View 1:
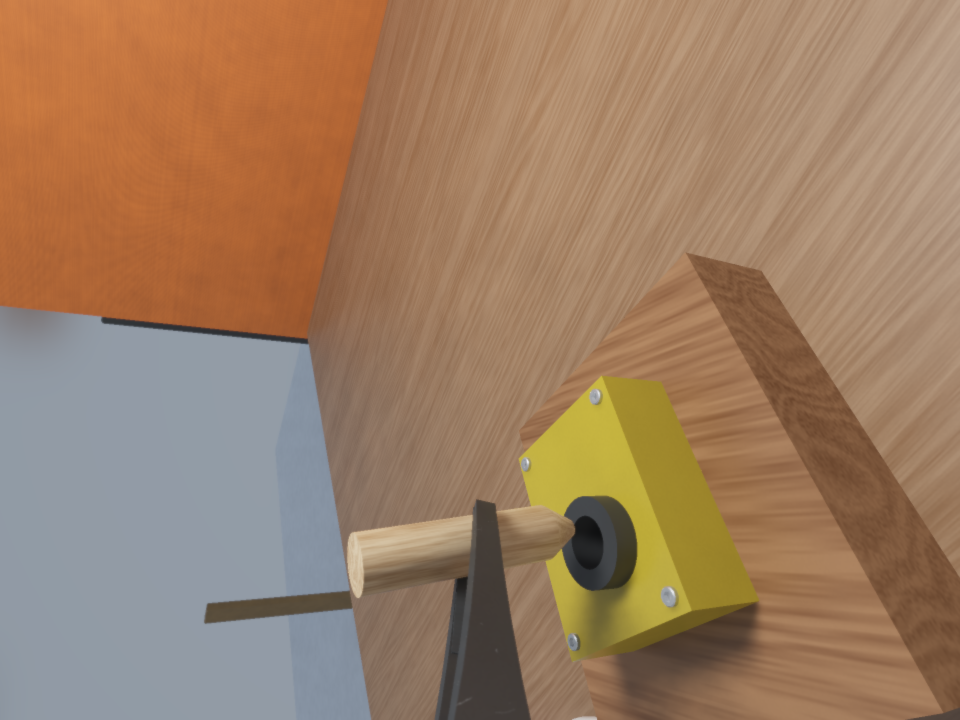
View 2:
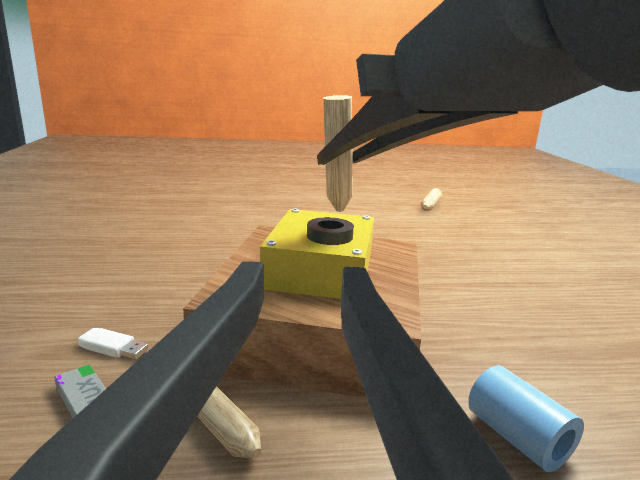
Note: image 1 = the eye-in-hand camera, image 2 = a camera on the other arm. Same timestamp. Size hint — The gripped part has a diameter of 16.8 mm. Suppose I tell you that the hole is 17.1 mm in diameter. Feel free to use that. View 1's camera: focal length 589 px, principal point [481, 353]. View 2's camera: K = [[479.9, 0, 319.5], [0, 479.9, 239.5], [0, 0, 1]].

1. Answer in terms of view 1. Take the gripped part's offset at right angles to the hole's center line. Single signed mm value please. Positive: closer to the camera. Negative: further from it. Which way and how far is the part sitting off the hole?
3.7
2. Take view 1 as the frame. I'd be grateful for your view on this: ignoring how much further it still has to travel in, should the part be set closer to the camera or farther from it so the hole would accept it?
farther
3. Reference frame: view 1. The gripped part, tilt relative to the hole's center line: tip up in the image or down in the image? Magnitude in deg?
up, 6 deg
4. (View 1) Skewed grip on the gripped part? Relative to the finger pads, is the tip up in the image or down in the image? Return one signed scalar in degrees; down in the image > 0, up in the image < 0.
-6
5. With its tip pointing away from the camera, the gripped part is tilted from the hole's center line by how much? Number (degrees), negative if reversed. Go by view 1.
-2
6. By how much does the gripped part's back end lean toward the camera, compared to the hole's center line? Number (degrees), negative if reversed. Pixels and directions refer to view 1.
-2
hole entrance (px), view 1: [586, 542]
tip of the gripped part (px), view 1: [570, 527]
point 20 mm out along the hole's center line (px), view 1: [536, 545]
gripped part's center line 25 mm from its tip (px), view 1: [501, 539]
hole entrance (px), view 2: [330, 224]
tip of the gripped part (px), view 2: [339, 210]
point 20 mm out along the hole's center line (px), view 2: [332, 194]
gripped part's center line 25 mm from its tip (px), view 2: [339, 172]
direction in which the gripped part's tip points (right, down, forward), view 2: [0.04, 0.91, 0.41]
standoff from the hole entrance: 9.0 mm
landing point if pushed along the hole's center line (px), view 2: [339, 223]
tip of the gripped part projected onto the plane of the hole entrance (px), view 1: [592, 526]
